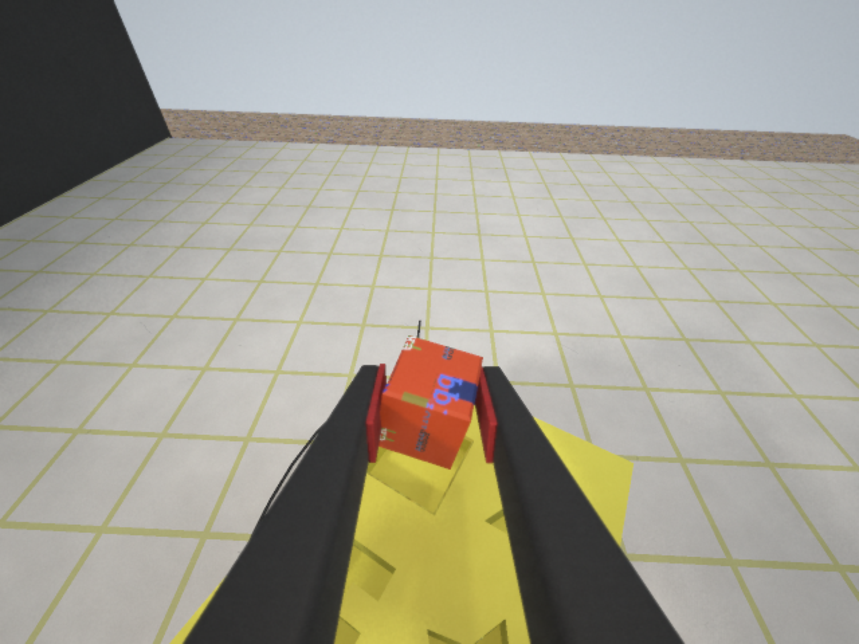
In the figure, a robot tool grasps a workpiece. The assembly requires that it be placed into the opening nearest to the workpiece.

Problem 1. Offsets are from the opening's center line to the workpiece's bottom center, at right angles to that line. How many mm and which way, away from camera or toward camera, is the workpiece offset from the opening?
1.7 mm away from the camera.
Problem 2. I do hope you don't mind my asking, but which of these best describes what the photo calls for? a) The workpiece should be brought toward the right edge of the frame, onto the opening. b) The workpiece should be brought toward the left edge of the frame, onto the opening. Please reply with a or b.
b
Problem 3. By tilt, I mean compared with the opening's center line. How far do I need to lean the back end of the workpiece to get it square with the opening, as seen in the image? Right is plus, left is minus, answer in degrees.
-8°
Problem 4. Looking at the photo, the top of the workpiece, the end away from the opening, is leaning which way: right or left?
right
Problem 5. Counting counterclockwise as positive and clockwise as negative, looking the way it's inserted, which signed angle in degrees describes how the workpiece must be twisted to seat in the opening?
-16°
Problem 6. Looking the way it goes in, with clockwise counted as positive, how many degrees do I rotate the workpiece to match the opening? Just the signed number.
+16
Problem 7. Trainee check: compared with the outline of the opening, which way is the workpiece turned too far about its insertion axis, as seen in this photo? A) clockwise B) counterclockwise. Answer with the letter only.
B
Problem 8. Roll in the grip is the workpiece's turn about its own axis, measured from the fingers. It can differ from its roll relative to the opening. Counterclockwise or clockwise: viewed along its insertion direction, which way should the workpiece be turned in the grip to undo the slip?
It should be turned counterclockwise in the grip.
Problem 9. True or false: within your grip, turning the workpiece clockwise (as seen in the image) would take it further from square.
True
